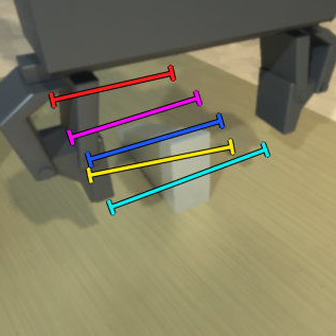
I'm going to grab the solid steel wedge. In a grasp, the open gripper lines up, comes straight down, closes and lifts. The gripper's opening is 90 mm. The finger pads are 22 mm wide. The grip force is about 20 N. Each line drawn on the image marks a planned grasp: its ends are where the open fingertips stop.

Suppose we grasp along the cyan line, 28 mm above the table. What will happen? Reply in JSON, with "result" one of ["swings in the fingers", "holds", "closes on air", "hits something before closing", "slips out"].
{"result": "holds"}
